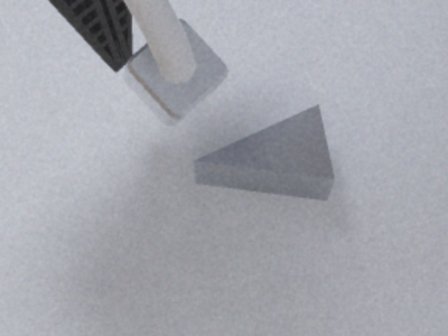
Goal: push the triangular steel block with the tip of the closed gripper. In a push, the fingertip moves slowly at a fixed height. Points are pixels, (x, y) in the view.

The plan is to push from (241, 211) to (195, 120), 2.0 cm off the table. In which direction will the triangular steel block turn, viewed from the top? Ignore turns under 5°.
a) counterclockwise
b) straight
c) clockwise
c
